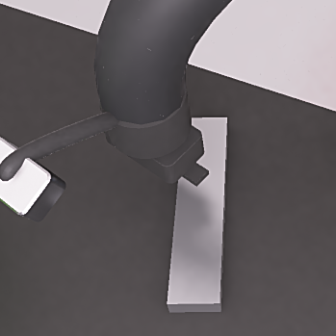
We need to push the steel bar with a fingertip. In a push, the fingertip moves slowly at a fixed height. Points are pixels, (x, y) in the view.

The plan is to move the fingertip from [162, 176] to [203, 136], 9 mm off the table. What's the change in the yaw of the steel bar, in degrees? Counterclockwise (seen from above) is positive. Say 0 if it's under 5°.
-13
